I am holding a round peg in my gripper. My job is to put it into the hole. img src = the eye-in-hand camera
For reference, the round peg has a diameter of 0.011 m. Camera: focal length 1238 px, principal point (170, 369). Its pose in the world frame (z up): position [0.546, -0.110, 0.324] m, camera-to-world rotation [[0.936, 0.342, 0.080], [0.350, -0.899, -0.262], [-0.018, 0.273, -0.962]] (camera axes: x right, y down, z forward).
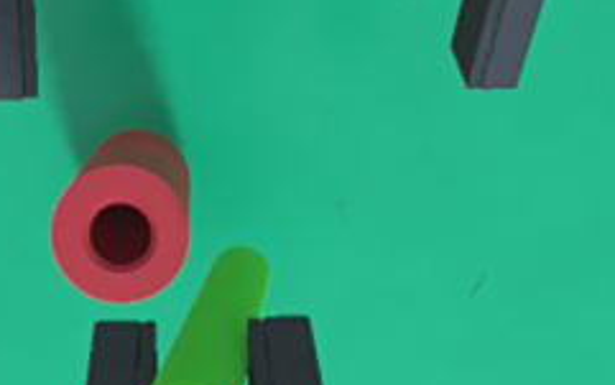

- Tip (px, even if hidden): (241, 274)
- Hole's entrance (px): (120, 235)
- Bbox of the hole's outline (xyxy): [88, 203, 152, 266]
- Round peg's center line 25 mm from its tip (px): (229, 305)
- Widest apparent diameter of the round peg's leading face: 48 px
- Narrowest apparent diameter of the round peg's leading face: 47 px
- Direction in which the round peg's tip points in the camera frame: [0.13, -0.28, 0.95]
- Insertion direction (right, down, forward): [0.02, -0.27, 0.96]
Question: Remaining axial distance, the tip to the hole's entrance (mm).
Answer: Unclear from nearly end-on: probably 0 to 12 mm. A look from the side would settle it.
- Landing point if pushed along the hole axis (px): (240, 272)
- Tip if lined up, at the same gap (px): (119, 237)
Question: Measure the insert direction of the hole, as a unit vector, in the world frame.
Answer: [0.00, 0.00, -1.00]
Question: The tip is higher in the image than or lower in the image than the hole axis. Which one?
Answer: Lower
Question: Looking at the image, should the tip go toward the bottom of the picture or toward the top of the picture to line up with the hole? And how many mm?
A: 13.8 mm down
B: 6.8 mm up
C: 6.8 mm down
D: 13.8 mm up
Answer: B
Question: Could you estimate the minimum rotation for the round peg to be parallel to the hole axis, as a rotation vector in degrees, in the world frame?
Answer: [-3, 6, 0]
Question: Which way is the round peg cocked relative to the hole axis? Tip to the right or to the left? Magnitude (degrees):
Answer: 6.4° right
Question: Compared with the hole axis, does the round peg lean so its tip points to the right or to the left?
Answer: Right
